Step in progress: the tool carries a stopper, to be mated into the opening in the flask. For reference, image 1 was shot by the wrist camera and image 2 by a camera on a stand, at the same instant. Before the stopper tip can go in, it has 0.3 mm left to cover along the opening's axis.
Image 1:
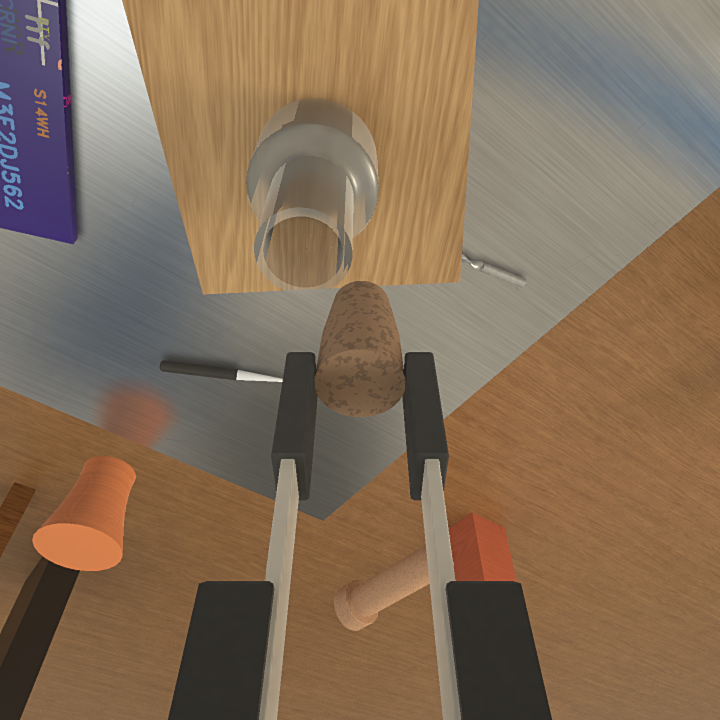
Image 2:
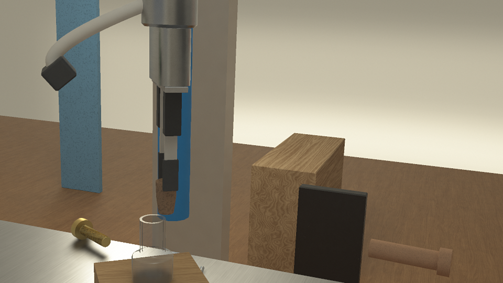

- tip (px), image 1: x=361, y=304
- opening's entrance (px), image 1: x=303, y=253
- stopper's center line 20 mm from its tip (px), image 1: x=360, y=344
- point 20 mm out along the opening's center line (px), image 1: x=297, y=291
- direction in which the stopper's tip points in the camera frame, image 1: [0.01, -0.64, 0.77]
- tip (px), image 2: x=166, y=212
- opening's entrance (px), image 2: x=152, y=218
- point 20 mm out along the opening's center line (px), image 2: x=152, y=201
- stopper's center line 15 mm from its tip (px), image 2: x=166, y=199
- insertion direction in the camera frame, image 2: [-0.04, 0.97, 0.22]
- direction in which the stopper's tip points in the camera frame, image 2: [-0.04, 0.97, 0.24]
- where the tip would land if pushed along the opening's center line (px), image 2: x=166, y=212
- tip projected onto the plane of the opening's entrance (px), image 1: x=361, y=304
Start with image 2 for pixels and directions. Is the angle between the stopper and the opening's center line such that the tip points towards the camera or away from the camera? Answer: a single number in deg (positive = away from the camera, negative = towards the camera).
+1
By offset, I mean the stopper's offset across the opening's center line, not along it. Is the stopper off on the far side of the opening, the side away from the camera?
Yes
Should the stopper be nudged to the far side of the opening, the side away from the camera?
No
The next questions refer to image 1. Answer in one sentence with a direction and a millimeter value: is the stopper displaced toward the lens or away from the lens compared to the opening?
It is displaced 16.2 mm away from the lens.
